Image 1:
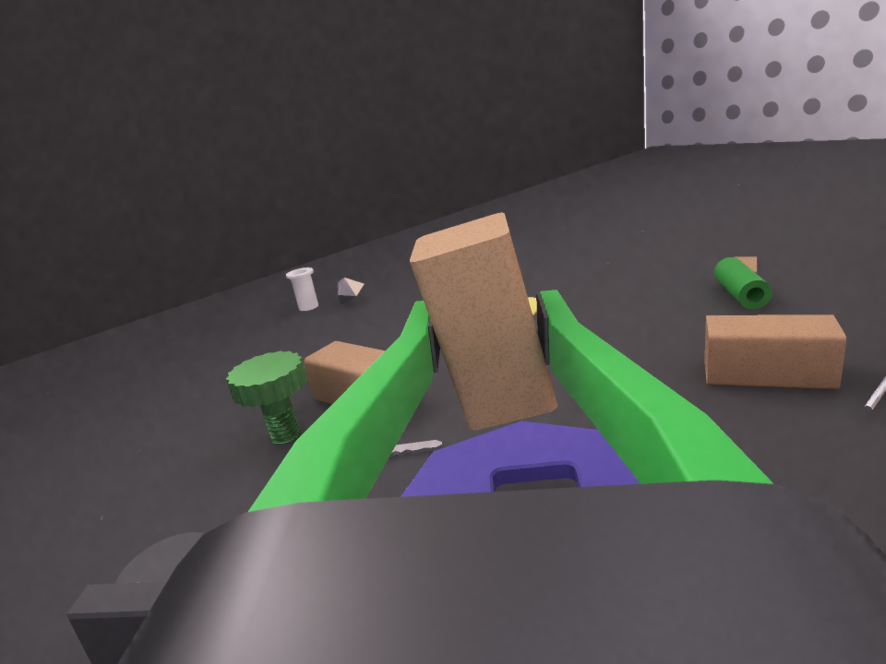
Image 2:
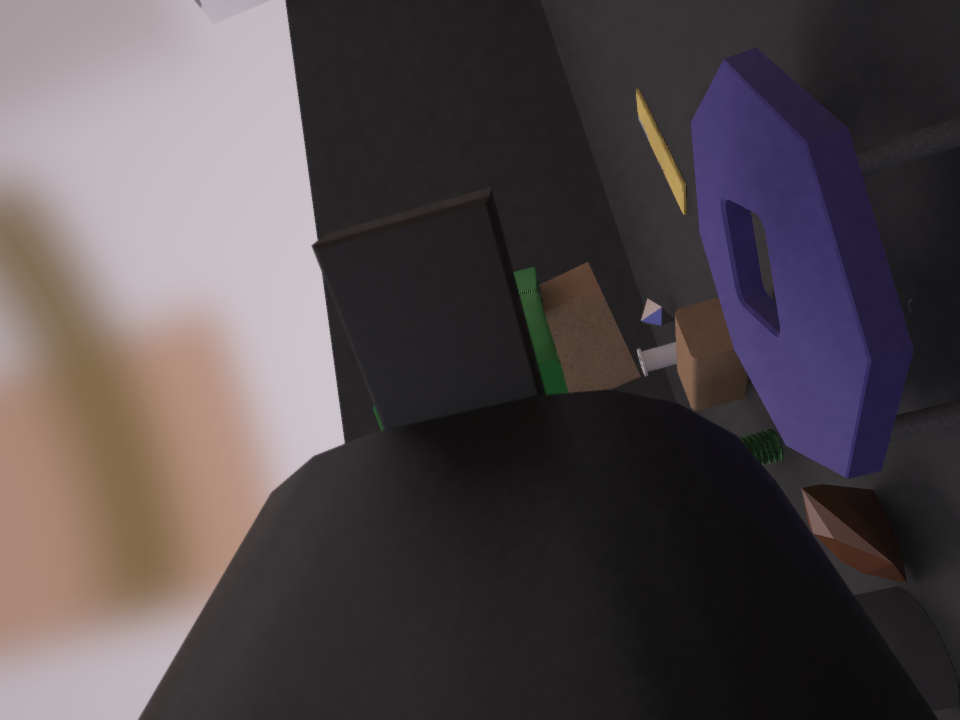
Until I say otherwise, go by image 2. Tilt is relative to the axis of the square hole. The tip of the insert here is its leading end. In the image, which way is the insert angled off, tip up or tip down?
Tip up

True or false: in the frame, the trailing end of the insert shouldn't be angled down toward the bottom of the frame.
True

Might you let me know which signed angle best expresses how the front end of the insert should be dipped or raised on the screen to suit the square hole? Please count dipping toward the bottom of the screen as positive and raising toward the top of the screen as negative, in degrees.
+8°

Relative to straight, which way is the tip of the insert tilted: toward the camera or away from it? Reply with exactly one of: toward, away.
toward

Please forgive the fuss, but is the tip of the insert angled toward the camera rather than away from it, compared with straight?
Yes

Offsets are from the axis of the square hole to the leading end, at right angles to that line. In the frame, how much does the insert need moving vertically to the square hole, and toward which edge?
3.3 mm, toward the top edge

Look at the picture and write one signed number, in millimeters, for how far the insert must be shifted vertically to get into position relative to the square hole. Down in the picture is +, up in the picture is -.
-3.3 mm

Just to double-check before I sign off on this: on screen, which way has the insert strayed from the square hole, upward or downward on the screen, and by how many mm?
Downward, 3.3 mm

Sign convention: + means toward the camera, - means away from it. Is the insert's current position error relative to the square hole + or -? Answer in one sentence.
The error is -.
